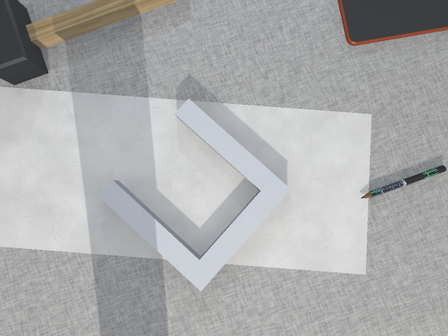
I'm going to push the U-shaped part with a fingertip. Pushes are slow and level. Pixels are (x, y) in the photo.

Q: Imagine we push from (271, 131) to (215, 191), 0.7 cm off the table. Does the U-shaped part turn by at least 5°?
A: No.
